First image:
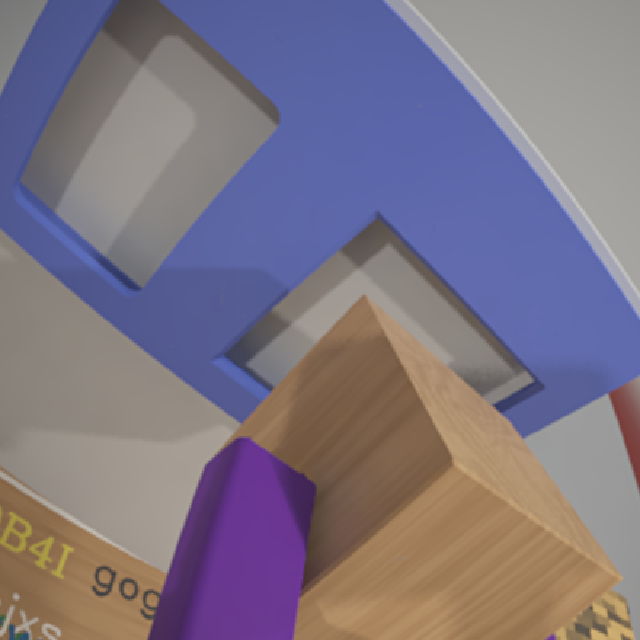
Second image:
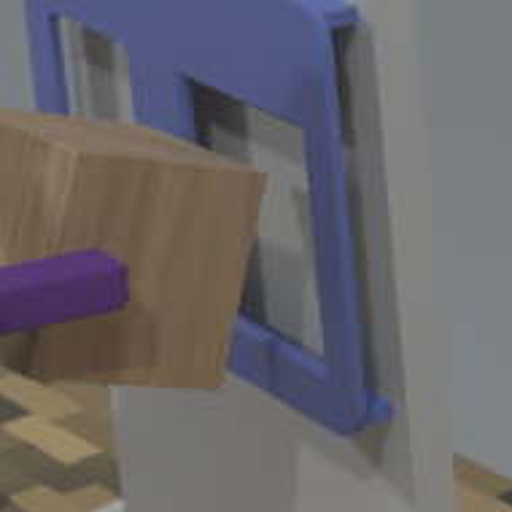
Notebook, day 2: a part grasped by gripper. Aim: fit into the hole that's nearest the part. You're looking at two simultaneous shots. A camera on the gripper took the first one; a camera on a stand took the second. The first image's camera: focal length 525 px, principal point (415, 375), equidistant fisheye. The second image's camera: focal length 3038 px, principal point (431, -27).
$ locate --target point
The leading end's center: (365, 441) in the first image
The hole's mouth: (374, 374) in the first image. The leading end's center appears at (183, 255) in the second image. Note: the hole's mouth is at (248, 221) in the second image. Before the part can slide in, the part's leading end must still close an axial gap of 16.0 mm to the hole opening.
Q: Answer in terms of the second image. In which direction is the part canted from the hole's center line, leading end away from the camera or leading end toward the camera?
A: away

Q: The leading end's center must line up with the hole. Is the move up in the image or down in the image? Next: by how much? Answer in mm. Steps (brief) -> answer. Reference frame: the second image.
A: Leading end at (183, 255), hole at (248, 221)
Gap along the axis ≈ 16.0 mm
Pushed straight in, it lands at (255, 234)
Its miss has a component of 14.3 px down in the image
Scale that way ≈ 5.11 px/mm
Offset = 14.3 / 5.11 = 2.8 mm
=> 2.8 mm up

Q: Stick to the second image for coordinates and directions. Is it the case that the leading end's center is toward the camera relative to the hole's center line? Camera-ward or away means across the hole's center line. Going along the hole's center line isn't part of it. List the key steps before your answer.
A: The second image: leading end at (183, 255), hole at (248, 221)
The first image: leading end at (365, 441), hole at (374, 374)
Let g be the gap along the axis, d the offset away from the second image's camera, and s the offset downward in the second image
s ≈ 2.8 mm
In the second image it looks 13.8 mm out along the axis: 0.9 g + 0.43 d = 13.8
In the first image it looks 0.6 mm across the axis (right is positive): -0.96 d - 0.28 s = 0.6
Solving: g = 16.0 mm, d = -1.4 mm
=> yes

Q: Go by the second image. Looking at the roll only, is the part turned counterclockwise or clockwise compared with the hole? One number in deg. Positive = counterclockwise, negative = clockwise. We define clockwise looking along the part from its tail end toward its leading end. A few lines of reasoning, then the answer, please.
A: Across its leading end, its midline runs from (160, 360) to (206, 149)
Matched to the hole, that would run from (160, 360) to (206, 149)
So it's rolled about 0°
=> 0
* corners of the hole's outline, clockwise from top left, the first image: (218, 361), (376, 220), (537, 387), (373, 477)
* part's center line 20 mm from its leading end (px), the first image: (390, 514)
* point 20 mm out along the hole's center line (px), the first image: (361, 446)
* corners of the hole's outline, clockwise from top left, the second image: (178, 77), (299, 131), (322, 371), (202, 303)
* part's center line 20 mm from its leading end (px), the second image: (97, 246)
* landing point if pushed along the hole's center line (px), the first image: (374, 385)

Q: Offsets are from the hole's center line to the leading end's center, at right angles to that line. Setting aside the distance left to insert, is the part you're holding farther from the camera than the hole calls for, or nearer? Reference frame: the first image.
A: Farther

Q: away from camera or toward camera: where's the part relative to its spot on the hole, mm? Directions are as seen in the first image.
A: away from camera, 3.1 mm
